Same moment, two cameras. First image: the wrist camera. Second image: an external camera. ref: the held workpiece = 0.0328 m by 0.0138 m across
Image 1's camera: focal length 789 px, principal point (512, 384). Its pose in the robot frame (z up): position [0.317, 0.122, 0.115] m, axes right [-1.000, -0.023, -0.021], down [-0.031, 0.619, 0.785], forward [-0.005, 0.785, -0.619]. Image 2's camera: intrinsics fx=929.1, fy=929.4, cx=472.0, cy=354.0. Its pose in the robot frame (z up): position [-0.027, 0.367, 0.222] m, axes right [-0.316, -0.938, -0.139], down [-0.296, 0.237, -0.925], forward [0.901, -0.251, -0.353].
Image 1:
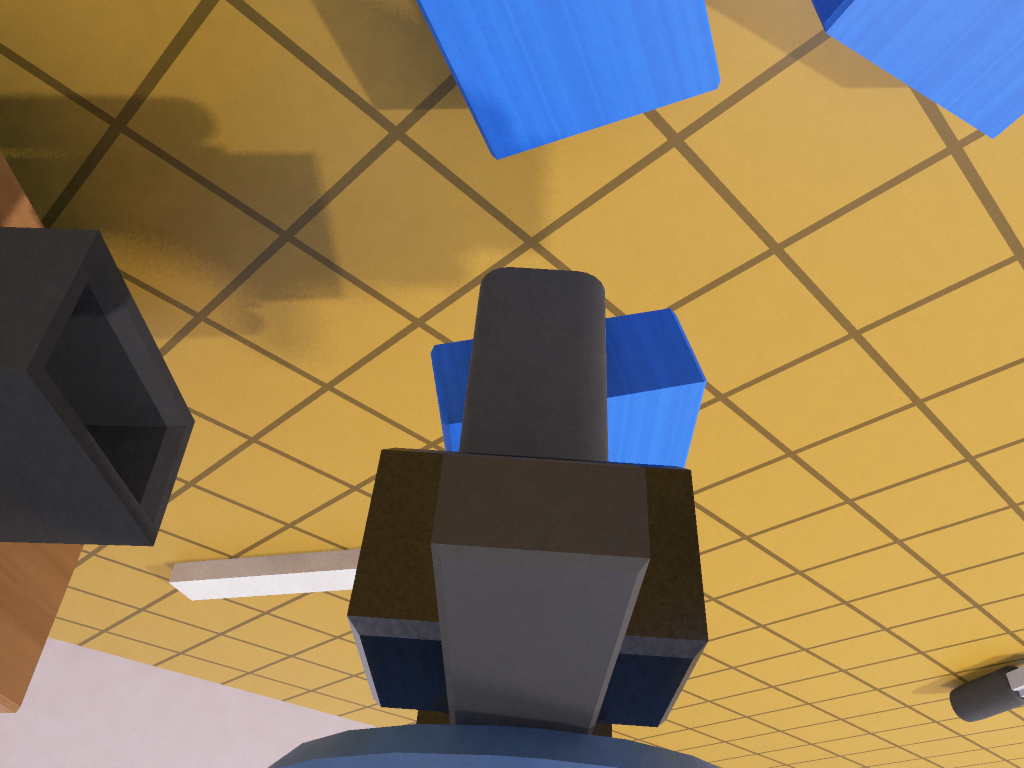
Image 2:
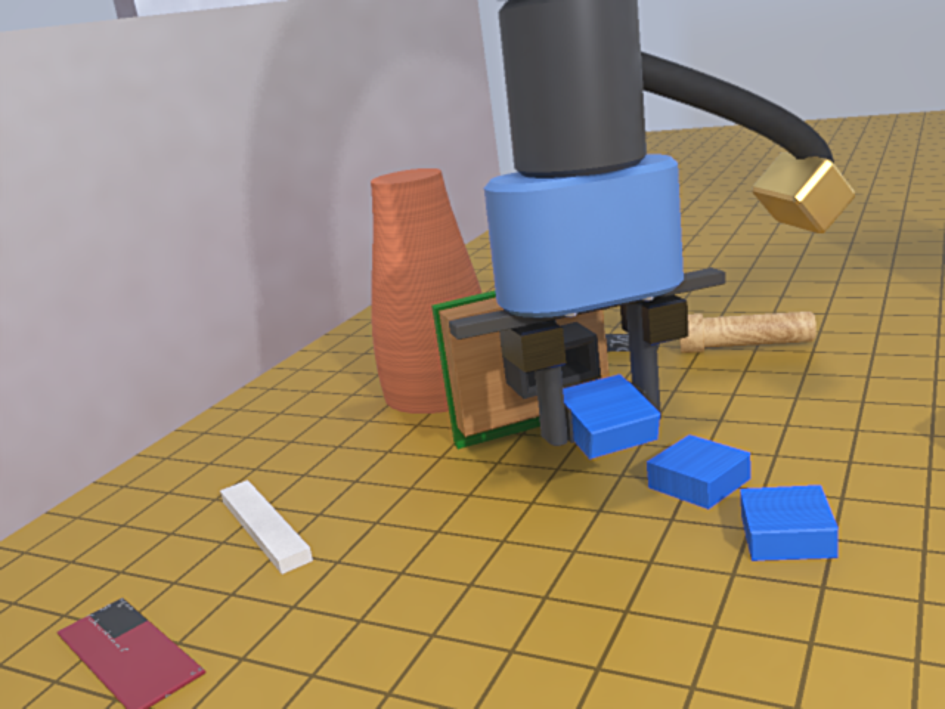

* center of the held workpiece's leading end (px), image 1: (446, 456)
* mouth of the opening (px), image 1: (128, 401)
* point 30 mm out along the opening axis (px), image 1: (341, 407)
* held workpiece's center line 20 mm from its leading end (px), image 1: (580, 433)
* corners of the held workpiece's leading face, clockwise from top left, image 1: (430, 353), (442, 424), (461, 546), (449, 480)
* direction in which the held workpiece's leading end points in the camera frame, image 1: [-0.98, 0.16, -0.10]
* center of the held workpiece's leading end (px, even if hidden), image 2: (586, 394)
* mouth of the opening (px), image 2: (560, 366)
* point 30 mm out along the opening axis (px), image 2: (586, 386)
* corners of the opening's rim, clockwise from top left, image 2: (527, 361), (590, 345), (592, 372), (530, 388)
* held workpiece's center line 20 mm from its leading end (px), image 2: (608, 418)
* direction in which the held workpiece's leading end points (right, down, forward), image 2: [-0.38, -0.48, 0.80]
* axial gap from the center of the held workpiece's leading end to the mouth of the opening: 44.9 mm
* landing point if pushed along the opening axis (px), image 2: (547, 363)
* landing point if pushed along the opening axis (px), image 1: (137, 447)
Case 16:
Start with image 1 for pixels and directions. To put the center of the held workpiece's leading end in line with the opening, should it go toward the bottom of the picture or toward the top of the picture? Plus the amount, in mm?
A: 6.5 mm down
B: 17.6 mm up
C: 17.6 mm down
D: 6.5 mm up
D
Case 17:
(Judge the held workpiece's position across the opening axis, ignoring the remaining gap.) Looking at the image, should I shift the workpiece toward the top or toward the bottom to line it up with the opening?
Shift it toward the top of the image.
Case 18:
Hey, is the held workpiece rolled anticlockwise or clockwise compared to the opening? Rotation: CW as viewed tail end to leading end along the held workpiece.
clockwise
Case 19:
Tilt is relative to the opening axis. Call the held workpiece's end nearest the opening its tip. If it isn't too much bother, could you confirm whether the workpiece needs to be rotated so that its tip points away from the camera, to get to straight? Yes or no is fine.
Yes
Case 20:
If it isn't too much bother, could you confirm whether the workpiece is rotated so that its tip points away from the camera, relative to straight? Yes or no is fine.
No
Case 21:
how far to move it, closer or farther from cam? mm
closer, 3.6 mm
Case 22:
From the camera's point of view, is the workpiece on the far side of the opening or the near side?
The far side
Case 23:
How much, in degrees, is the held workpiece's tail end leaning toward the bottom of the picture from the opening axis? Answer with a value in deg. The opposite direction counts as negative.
-11
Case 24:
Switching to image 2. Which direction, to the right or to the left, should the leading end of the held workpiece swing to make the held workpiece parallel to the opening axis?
right
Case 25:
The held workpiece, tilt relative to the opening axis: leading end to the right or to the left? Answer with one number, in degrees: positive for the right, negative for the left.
-4
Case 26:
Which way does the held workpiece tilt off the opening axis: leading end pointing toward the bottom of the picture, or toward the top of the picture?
up
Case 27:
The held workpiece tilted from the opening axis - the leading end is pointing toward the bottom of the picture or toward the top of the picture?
up
